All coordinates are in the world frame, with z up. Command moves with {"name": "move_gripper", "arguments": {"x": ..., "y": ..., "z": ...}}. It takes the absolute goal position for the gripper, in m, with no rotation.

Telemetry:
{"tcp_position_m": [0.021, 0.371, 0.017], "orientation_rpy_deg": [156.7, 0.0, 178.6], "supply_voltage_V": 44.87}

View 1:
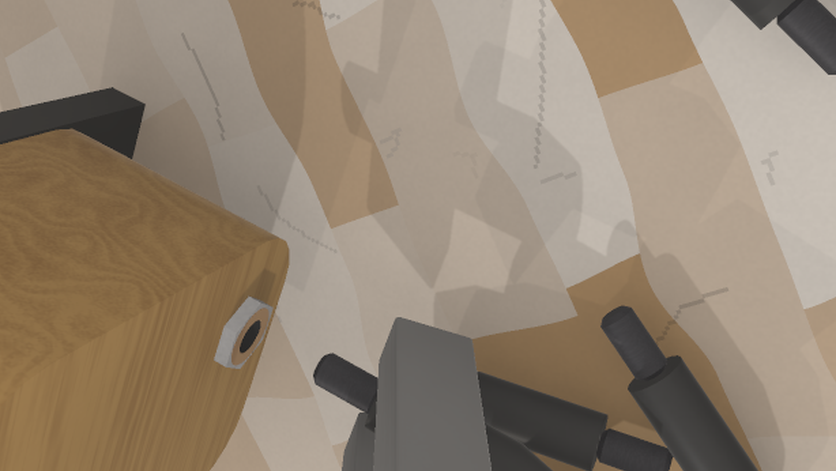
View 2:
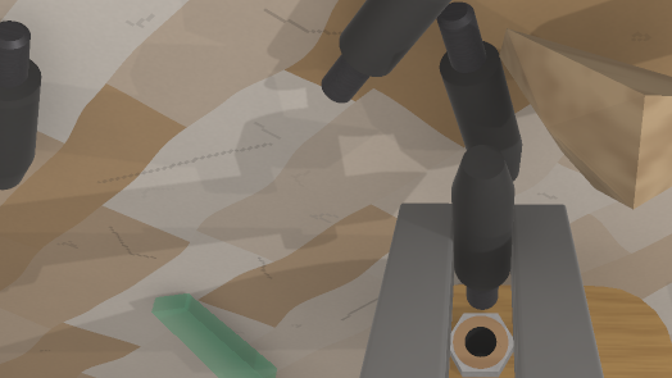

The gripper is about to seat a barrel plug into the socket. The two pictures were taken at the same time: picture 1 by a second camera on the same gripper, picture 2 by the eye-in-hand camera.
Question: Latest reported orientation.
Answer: [156.7, 0.0, 178.6]
